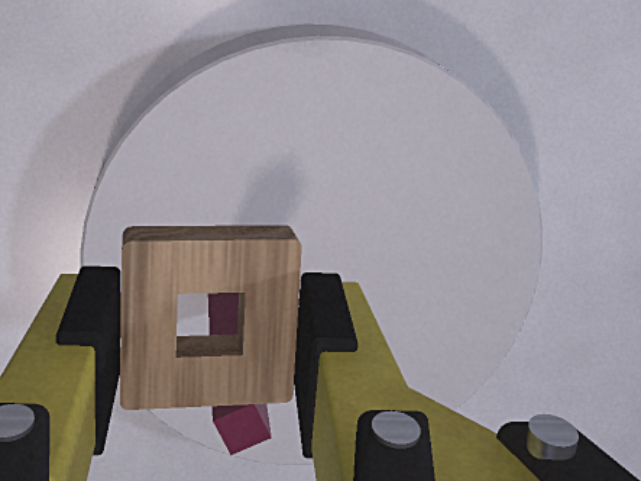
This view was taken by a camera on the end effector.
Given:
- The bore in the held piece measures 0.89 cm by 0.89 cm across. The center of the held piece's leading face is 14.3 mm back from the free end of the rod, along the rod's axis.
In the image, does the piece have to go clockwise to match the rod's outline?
No.
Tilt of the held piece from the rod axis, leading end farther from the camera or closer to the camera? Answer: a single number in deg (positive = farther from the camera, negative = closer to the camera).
4
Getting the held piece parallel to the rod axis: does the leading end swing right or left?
right
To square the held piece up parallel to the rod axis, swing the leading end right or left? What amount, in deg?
4° right
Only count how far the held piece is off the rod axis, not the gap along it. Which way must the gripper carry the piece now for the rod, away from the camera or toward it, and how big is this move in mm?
Away from the camera, 31 mm.
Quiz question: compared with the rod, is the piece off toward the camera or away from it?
Toward it
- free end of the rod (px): (242, 429)
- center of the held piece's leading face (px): (206, 305)
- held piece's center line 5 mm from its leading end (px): (209, 321)
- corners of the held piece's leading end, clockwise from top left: (122, 225), (293, 224), (284, 379), (120, 386)
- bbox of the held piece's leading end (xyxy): [120, 224, 293, 386]
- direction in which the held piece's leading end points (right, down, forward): [-0.16, -0.18, 0.97]
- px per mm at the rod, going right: 6.0
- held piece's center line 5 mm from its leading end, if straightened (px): (207, 323)
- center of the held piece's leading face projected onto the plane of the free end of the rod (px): (205, 260)
